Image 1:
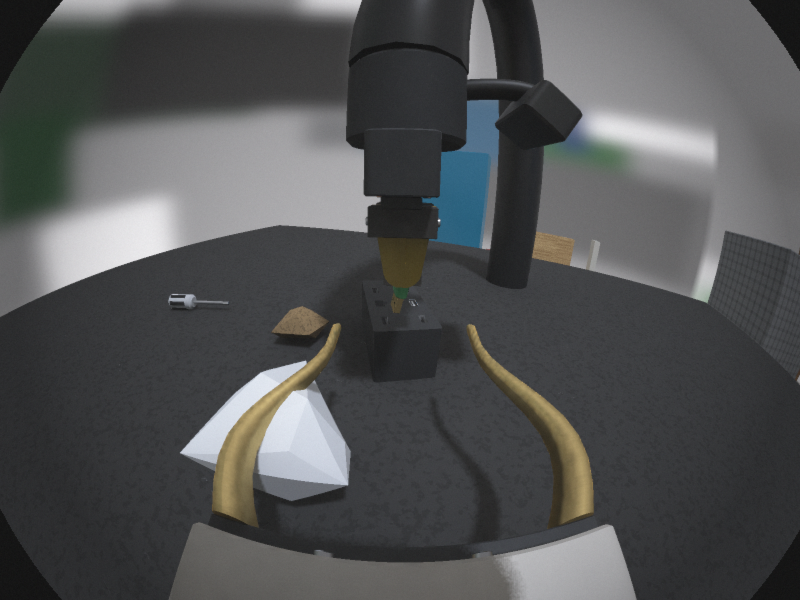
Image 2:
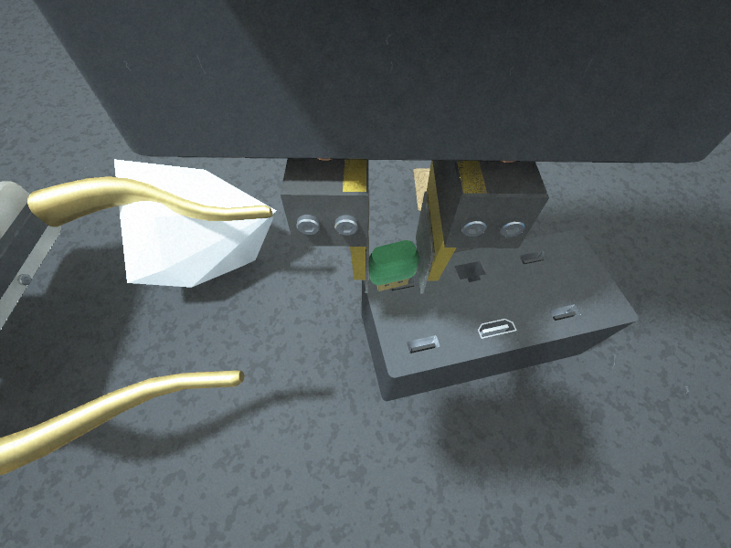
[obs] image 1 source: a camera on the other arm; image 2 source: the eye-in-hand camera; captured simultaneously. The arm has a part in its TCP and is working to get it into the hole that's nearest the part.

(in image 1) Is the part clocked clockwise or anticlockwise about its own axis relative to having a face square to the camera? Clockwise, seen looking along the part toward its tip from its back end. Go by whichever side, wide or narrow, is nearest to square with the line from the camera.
anticlockwise

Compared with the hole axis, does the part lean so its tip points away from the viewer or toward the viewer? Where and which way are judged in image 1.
away

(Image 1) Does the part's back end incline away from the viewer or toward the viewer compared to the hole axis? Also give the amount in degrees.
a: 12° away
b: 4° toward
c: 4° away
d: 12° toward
b

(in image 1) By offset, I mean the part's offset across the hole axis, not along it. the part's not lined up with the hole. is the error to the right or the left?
to the right

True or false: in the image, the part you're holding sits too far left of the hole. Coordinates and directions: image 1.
False

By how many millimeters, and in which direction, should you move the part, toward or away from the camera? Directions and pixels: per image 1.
6.5 mm away from the camera

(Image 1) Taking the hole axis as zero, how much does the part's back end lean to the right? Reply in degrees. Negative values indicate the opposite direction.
11

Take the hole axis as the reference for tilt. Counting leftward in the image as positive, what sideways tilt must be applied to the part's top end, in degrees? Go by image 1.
11°

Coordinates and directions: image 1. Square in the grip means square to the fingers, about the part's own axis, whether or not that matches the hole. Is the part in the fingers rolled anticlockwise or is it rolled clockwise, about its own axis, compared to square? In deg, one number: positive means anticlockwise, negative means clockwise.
14
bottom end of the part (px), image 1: (394, 308)
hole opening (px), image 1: (385, 320)
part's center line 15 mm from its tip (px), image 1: (400, 289)
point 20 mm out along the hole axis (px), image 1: (386, 294)
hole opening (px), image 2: (403, 283)
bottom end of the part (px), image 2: (391, 282)
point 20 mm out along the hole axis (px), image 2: (408, 258)
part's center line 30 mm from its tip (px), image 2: (393, 252)
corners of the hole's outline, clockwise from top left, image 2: (387, 281), (415, 275), (418, 285), (390, 291)
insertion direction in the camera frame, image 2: [-0.02, 0.52, 0.86]
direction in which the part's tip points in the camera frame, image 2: [0.05, 0.34, 0.94]
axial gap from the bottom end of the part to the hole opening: 12.3 mm
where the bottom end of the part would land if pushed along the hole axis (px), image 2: (389, 297)
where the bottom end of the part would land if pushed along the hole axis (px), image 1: (394, 324)

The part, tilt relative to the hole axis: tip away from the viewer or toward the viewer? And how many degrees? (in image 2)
away, 12°

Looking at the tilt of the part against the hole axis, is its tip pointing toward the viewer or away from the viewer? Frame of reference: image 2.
away
